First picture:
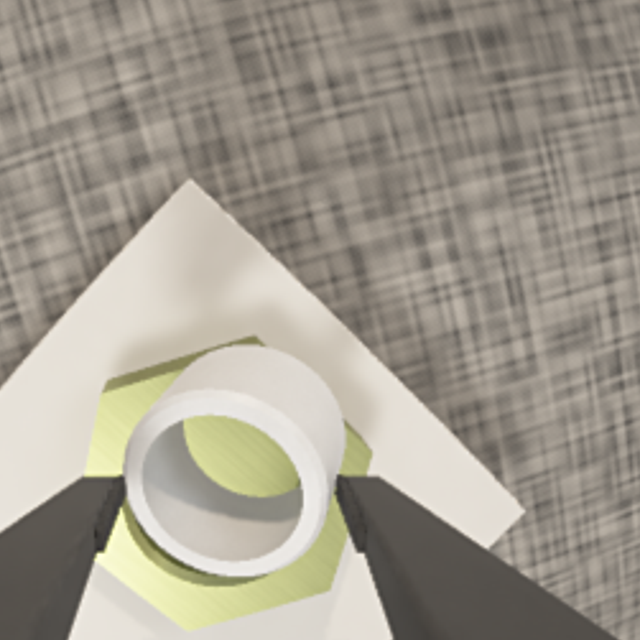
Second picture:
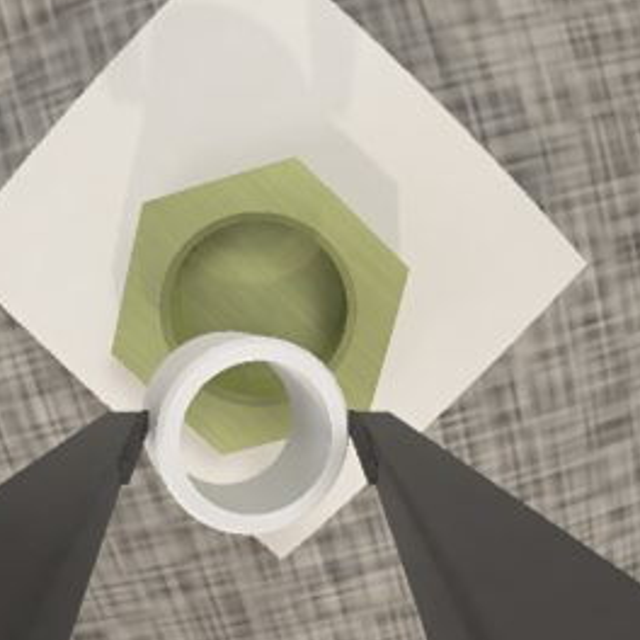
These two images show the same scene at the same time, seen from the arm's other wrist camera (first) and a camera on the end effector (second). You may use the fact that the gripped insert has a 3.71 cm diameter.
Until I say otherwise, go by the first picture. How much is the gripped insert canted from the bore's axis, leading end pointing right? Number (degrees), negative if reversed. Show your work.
Leading end at (252, 433)
20 mm back along its center line: (226, 480)
If it were straight, that would be at (262, 466)
The difference has a component of 37.3 px left
At about 5.72 px/mm, that's 37.3 / 5.72 = 6.5 mm
Its rear end leans asin(6.5 / 20) = 19° that way, so its leading end points right
=> 19

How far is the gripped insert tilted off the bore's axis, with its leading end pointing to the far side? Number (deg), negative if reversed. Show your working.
Leading end at (252, 433)
20 mm back along its center line: (226, 480)
If it were straight, that would be at (262, 466)
The difference has a component of 9.8 px to the far side
At about 5.35 px/mm, that's 9.8 / 5.35 = 1.8 mm
Its rear end leans asin(1.8 / 20) = 5° that way, so its leading end points to the near side
=> -5

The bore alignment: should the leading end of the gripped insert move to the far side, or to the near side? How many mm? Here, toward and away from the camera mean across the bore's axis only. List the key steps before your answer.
Leading end at (252, 433), bore at (221, 499)
Gap along the axis ≈ 16.0 mm
Pushed straight in, it lands at (247, 412)
Its miss has a component of 81.3 px to the near side
Scale that way ≈ 4.24 px/mm
Offset = 81.3 / 4.24 = 19.2 mm
=> far side, 19.2 mm
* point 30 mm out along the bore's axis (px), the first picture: (227, 557)
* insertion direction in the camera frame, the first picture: [-0.05, -0.24, 0.97]
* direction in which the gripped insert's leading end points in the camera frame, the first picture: [0.26, -0.37, 0.89]
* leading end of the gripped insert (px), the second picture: (227, 418)
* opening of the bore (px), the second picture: (257, 311)
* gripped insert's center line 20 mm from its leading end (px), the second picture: (252, 435)
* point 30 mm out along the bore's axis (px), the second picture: (251, 338)
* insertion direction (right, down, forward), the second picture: [0.05, -0.19, 0.98]
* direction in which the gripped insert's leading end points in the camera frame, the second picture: [-0.26, -0.04, 0.97]
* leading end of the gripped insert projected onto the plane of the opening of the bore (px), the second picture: (232, 397)
